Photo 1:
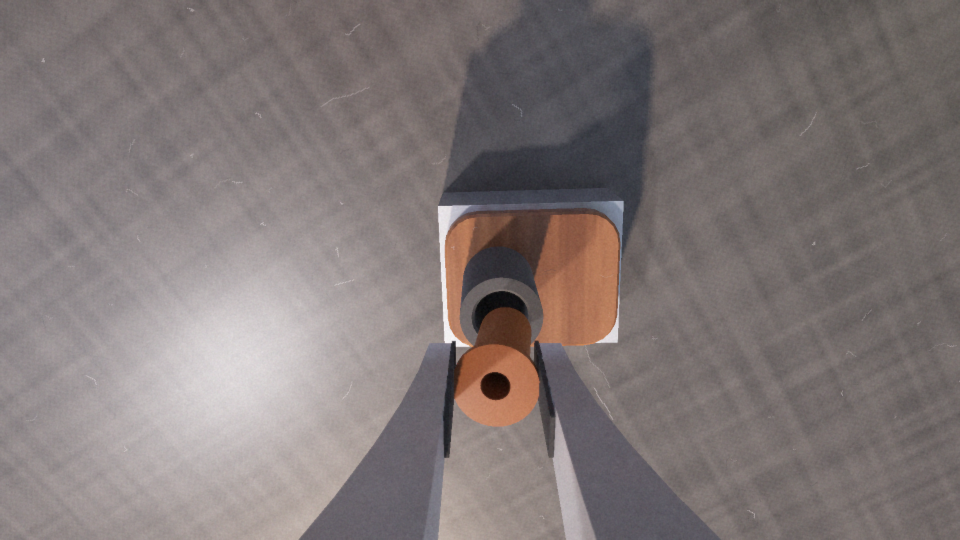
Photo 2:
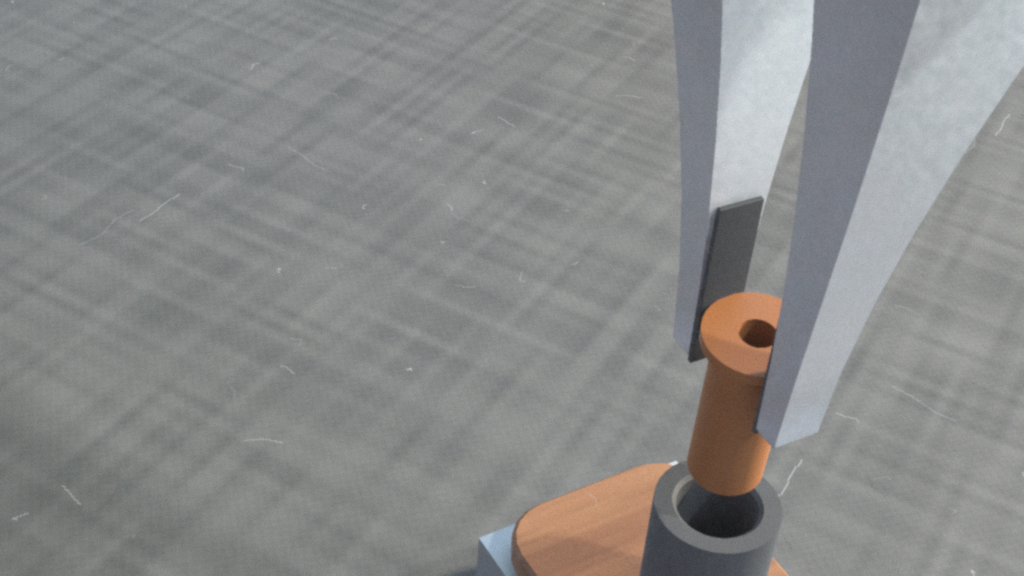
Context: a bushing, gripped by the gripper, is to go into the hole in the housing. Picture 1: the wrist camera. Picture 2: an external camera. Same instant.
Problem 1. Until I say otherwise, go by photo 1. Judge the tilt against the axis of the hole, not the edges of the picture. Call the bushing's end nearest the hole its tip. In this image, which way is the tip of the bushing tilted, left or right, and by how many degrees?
Right, 5.5 degrees
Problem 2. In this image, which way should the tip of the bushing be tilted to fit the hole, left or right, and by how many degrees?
Left, 5.5 degrees
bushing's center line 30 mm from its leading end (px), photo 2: [755, 343]
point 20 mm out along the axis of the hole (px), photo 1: [504, 350]
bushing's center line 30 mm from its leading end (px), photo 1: [496, 381]
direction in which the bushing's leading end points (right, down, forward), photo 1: [0.10, -0.22, 0.97]
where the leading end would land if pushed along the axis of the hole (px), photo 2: [717, 499]
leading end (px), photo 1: [505, 331]
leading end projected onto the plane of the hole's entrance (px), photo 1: [504, 318]
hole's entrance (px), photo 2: [718, 503]
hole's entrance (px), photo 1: [501, 317]
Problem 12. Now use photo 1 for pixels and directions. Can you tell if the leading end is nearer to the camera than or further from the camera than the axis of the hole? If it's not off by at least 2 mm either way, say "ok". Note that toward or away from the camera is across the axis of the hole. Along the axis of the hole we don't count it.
ok
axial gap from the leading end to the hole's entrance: 8.6 mm
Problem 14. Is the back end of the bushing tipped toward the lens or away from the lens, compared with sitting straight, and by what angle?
Toward the lens, 4.7°
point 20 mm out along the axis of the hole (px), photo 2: [736, 418]
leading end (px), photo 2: [725, 464]
